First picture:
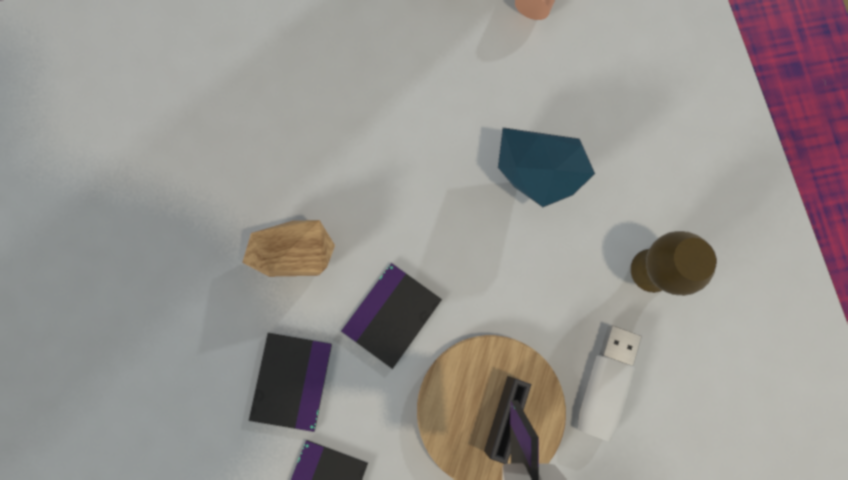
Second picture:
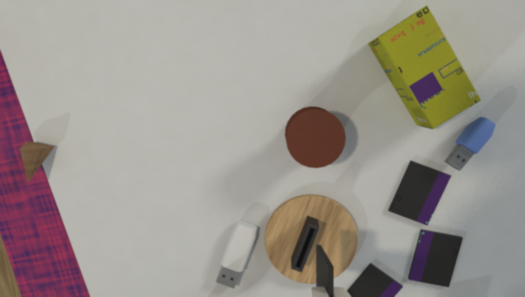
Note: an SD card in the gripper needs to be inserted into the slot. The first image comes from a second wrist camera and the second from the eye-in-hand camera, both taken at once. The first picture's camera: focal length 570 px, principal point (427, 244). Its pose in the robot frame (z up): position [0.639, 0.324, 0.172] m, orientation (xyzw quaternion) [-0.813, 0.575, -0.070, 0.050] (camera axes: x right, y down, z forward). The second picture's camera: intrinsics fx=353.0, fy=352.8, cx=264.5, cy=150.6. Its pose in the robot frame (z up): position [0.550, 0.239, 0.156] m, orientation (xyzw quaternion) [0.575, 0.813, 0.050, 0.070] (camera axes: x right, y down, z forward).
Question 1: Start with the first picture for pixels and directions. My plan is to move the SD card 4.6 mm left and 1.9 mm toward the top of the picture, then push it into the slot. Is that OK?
Not yet. That move goes the wrong way. Tilt the SD card's tail end 3.2° right and 9.3° toward the top of the picture, pivoting on its leading end. Turn it 19.4° clockwise, as seen from its tail end. Move the SD card 4.6 mm right and 1.9 mm toward the top of the picture. Then slide it straight in.
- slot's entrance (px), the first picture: (511, 421)
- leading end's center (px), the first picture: (514, 441)
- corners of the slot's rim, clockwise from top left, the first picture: (518, 385), (525, 387), (503, 458), (496, 455)
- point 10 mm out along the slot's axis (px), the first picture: (517, 425)
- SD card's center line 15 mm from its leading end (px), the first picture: (522, 460)
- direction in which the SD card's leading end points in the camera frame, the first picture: [0.00, 0.00, 1.00]
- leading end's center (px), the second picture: (318, 269)
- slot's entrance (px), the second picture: (305, 248)
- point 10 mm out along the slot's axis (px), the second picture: (306, 257)
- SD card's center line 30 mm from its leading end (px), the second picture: (330, 295)
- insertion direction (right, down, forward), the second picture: [0.06, -0.16, 0.99]
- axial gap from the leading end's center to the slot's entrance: 26.8 mm
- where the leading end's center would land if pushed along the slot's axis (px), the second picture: (313, 245)
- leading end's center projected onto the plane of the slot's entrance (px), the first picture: (497, 427)
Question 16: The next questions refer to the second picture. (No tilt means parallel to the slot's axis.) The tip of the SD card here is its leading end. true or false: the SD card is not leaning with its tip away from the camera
false
